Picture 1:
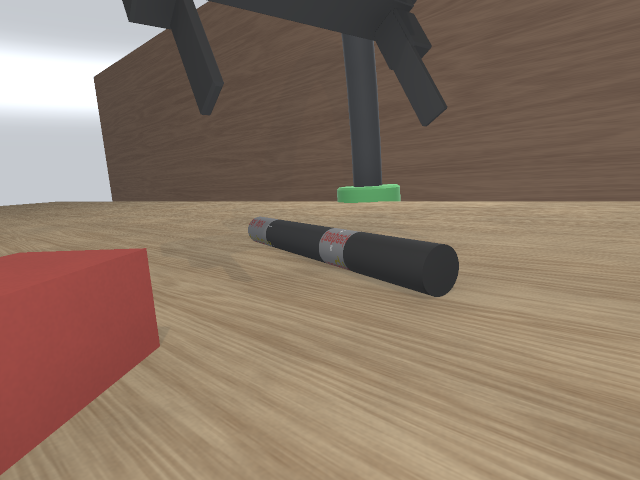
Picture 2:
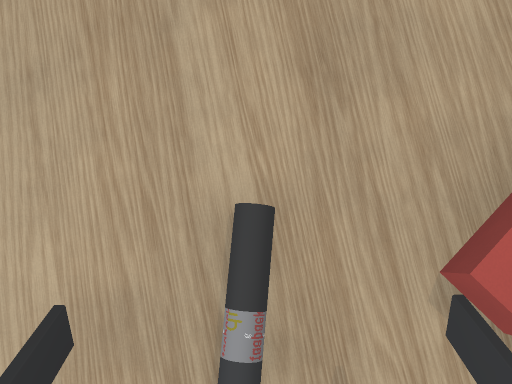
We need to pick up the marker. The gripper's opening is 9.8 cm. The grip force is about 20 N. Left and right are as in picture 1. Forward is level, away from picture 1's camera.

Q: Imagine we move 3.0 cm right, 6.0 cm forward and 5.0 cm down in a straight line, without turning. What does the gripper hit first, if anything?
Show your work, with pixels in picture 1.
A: Path of the gripper's tip: (349, 111) to (401, 224)
Height above the table: 6.0 cm to 1.1 cm
After 7.3 cm, a finger hits the marker at (313, 232).
Answer: The marker
